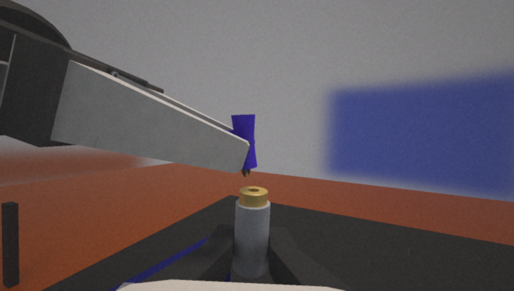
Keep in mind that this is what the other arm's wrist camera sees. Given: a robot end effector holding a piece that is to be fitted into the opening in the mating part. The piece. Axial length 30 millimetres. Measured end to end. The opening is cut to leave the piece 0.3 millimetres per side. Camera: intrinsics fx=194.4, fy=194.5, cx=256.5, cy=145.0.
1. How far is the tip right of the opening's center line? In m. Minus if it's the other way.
-0.0040

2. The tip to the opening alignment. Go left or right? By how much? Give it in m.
0.0040 m right

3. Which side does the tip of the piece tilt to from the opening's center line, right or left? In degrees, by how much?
5.1° right

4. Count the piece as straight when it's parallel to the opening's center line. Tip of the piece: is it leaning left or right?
Right.
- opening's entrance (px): (253, 190)
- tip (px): (246, 176)
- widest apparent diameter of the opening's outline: 11 px
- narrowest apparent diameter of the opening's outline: 3 px
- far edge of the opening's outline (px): (253, 188)
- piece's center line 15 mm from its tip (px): (244, 145)
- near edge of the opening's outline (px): (253, 191)
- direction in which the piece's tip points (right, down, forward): [0.04, 0.99, 0.13]
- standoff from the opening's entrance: 0.0062 m
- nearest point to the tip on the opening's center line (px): (254, 177)
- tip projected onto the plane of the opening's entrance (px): (245, 188)
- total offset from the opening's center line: 0.0043 m
